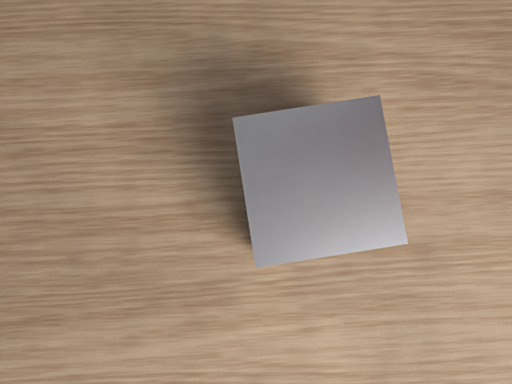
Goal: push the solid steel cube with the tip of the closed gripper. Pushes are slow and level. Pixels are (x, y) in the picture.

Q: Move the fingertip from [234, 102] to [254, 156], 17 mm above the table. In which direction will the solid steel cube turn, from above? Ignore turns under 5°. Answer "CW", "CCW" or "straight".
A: CCW
